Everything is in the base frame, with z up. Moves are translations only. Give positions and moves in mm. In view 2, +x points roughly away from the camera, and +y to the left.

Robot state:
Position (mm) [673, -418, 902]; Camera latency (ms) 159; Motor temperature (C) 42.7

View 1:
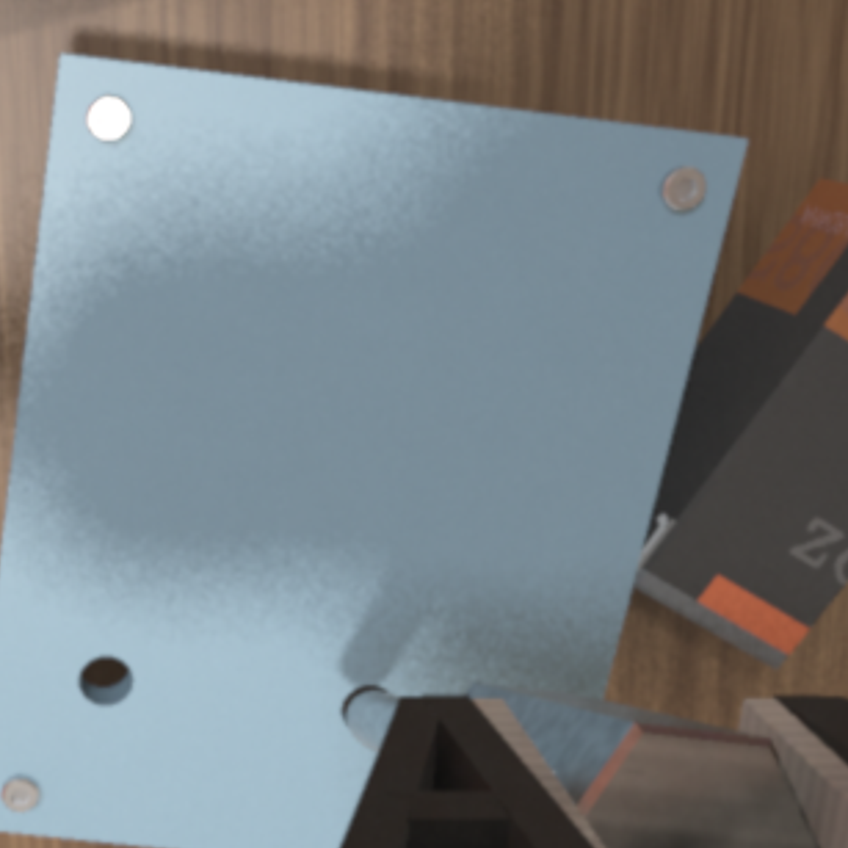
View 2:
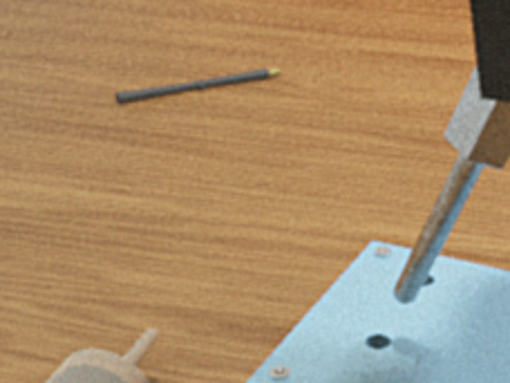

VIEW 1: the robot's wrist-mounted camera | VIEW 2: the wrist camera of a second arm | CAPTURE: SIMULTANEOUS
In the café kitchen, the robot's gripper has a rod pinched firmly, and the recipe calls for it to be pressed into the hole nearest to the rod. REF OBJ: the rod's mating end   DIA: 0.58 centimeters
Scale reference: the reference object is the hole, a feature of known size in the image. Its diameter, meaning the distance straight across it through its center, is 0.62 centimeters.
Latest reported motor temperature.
42.7 C

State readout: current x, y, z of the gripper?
[673, -418, 902]
